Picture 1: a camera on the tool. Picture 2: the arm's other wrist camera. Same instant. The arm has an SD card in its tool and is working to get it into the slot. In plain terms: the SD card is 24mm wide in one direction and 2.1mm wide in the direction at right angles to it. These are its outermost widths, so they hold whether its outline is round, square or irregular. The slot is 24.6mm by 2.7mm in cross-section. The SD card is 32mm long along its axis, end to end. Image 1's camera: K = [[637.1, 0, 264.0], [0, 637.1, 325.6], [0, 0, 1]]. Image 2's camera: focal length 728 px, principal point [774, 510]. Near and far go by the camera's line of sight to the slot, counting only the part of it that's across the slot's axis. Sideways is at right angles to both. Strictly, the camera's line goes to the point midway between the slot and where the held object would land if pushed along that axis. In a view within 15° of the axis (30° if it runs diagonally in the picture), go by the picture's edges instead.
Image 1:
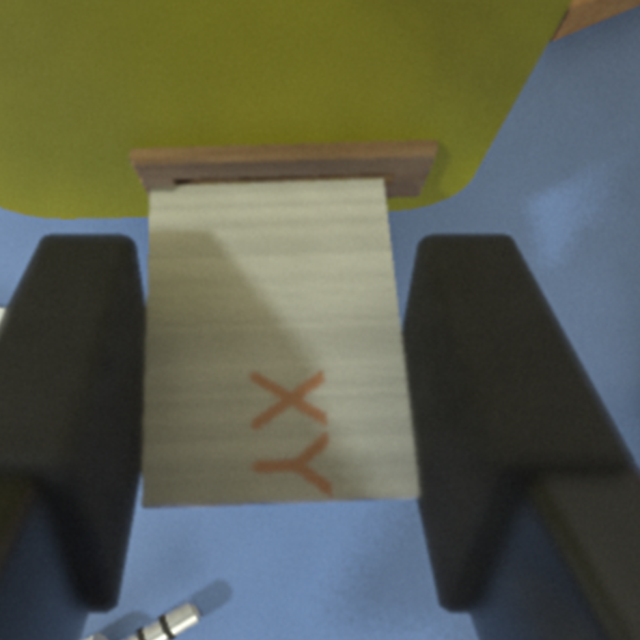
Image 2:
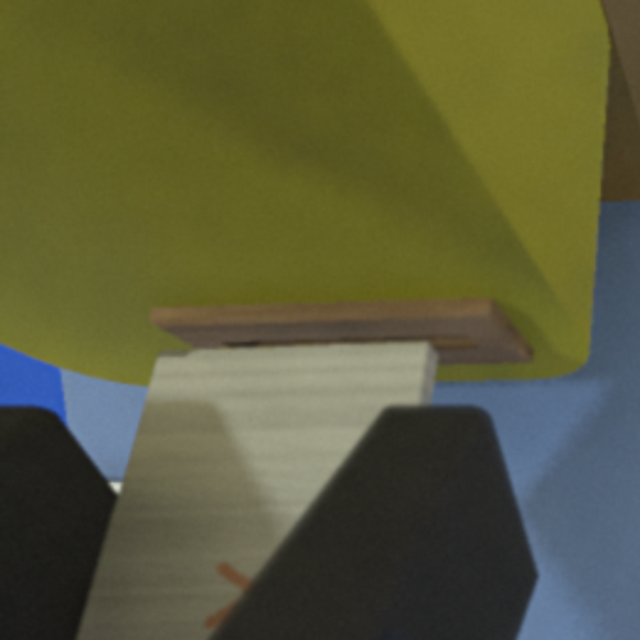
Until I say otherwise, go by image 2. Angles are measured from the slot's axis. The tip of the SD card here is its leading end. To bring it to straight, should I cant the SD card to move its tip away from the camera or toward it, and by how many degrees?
Tip toward the camera, 5°
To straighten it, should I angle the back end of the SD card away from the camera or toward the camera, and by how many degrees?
Away from the camera, 5 degrees
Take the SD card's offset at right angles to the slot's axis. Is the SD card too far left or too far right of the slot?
left
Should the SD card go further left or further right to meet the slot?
right
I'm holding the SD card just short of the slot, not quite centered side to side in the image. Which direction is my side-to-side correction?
Rightward.
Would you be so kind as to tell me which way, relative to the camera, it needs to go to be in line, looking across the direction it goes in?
Away from the camera
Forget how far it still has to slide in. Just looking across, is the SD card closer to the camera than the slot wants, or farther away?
closer
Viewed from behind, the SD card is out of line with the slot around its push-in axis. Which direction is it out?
Clockwise
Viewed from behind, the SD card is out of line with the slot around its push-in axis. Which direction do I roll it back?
Counterclockwise
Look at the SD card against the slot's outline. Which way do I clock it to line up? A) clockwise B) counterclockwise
B
